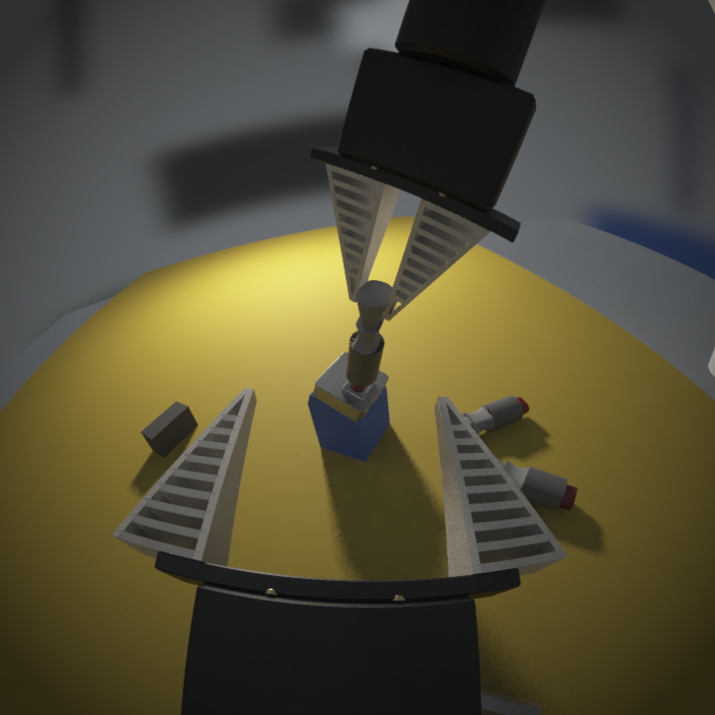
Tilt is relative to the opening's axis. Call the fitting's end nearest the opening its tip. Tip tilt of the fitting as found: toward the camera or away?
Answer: As found, the tip is tilted 4° away from the camera.
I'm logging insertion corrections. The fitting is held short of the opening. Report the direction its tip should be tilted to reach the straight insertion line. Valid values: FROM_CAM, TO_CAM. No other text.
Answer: TO_CAM
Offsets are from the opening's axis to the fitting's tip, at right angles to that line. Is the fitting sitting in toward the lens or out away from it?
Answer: in
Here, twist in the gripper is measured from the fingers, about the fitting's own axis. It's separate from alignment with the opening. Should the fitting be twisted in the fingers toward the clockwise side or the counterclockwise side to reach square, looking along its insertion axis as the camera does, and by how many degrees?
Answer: the clockwise side, 12 degrees
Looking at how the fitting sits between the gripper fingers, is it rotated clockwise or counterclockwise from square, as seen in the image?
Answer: Counterclockwise
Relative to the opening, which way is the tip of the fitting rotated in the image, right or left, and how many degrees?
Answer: Right, 7 degrees
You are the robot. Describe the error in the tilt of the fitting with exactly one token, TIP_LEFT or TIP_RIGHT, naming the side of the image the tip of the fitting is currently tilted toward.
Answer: TIP_RIGHT
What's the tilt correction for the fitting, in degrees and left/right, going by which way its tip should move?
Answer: 7° left
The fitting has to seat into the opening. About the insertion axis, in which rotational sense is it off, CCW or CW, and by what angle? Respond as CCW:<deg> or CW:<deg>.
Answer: CCW:11
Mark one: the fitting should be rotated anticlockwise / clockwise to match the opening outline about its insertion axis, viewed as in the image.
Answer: clockwise
